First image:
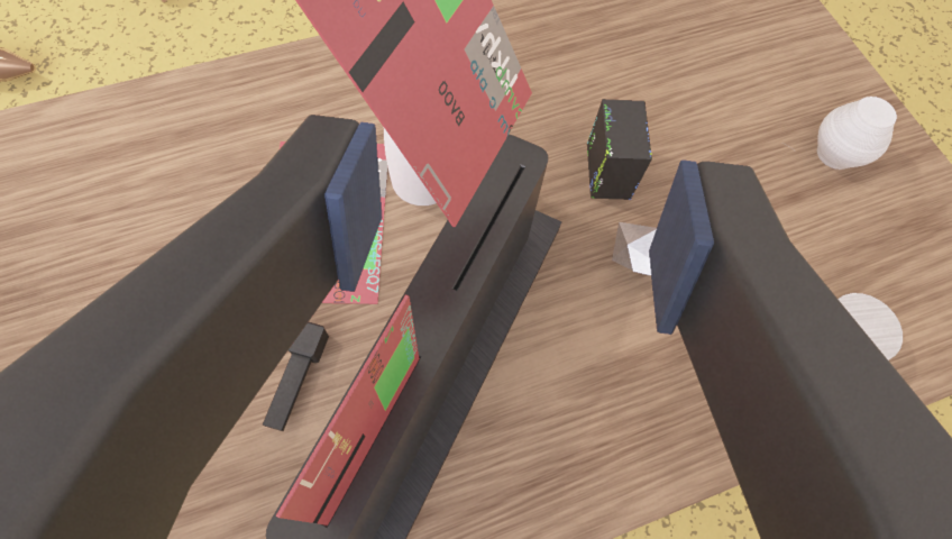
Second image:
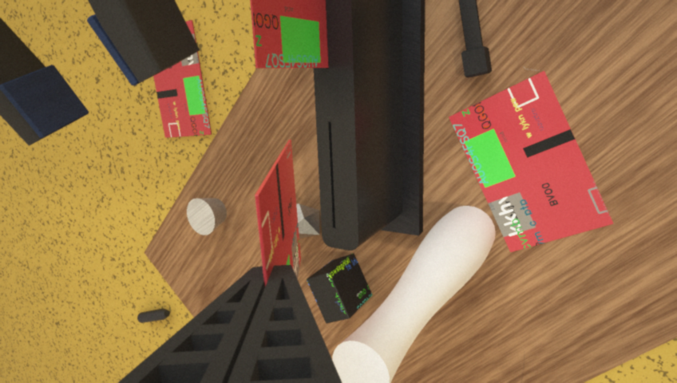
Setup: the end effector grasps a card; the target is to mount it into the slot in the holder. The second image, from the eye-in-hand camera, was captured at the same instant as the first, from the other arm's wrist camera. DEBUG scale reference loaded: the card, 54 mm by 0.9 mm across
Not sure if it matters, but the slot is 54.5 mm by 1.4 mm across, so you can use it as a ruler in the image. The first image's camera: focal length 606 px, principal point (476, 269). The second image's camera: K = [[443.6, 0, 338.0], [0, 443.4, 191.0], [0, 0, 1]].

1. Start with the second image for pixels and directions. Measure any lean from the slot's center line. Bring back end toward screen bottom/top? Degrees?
Toward screen top, 13°
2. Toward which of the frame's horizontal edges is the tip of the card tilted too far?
Toward the top edge
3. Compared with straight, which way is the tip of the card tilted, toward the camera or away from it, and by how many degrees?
Away from the camera, 28°
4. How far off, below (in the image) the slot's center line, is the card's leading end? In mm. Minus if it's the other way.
4
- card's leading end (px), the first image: (495, 156)
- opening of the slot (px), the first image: (490, 224)
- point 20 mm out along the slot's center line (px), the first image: (494, 194)
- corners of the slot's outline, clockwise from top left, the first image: (519, 167), (523, 169), (458, 287), (454, 285)
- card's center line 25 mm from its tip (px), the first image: (458, 89)
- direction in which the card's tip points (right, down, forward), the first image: [0.41, 0.58, 0.71]
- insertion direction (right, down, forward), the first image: [-0.04, 0.41, 0.91]
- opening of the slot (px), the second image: (331, 177)
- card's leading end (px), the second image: (295, 201)
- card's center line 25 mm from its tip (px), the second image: (290, 219)
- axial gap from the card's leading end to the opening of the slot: 36 mm
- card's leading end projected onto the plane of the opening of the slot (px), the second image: (335, 182)
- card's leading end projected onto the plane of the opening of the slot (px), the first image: (488, 215)
